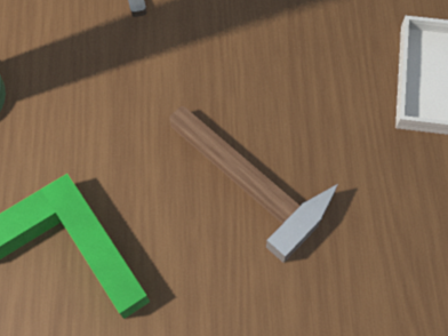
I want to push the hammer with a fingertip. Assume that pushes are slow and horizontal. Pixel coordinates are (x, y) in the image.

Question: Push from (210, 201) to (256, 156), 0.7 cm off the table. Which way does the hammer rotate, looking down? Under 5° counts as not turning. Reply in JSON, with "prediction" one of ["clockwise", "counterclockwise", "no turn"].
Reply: {"prediction": "clockwise"}
